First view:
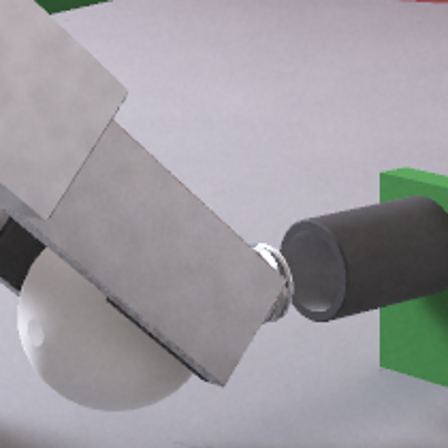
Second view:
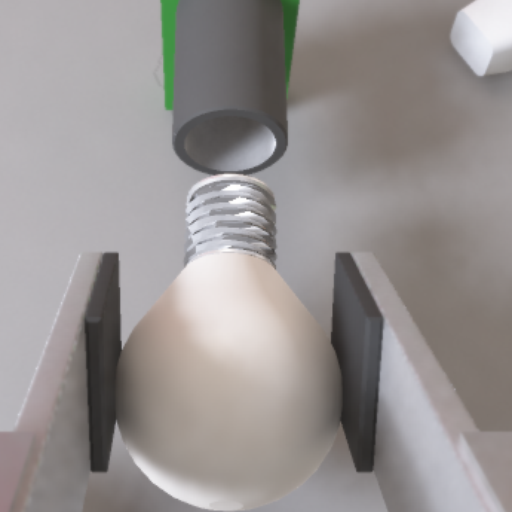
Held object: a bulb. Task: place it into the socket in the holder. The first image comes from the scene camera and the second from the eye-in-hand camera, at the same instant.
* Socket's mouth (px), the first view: [311, 271]
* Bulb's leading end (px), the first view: [269, 281]
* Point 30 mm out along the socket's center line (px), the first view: [177, 303]
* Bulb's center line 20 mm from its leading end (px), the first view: [176, 302]
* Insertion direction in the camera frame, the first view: [0.70, -0.18, 0.69]
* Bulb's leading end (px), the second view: [231, 197]
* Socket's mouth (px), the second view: [230, 144]
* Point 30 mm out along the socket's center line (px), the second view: [230, 314]
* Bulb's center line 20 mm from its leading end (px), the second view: [229, 313]
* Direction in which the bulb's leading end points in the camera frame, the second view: [0.03, -0.87, 0.48]
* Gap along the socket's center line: 10.0 mm
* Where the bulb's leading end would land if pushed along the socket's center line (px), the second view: [230, 144]
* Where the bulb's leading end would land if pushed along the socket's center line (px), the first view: [312, 271]

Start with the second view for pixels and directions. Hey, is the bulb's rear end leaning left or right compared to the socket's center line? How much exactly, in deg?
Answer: Left, 1°

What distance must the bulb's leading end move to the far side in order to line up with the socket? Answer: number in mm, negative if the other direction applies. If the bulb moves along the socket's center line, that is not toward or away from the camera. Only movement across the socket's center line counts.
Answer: 0.0

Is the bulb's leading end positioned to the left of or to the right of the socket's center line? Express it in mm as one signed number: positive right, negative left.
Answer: 0.1

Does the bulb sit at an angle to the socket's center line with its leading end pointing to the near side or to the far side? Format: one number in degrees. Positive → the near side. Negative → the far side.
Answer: 0

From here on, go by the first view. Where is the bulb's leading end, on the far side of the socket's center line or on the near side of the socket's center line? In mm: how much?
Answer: Near side, 0.1 mm
